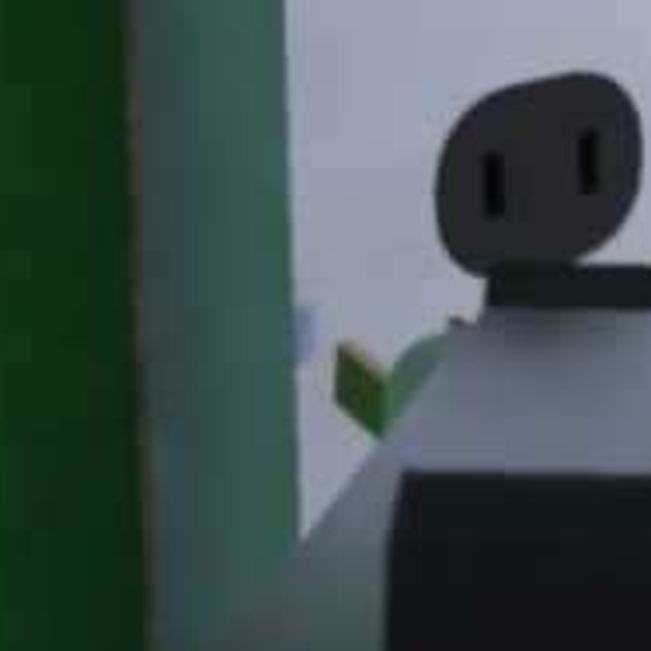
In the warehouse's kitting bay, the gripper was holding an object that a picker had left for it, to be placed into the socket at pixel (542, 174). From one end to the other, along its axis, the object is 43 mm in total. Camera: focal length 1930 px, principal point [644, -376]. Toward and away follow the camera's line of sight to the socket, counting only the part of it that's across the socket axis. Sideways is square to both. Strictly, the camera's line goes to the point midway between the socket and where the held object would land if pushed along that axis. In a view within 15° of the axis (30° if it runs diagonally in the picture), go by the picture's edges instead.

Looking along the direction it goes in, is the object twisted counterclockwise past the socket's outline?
No.
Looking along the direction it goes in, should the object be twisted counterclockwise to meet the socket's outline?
Yes.
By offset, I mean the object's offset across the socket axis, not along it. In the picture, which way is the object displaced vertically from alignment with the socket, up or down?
Down
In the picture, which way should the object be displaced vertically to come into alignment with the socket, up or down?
Up
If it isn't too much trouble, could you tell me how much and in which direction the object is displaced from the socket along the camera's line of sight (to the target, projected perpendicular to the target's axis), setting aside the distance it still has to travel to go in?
11.7 mm toward the camera
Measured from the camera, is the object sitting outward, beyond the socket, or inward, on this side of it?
Inward
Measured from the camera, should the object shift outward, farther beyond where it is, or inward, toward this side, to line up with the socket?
Outward
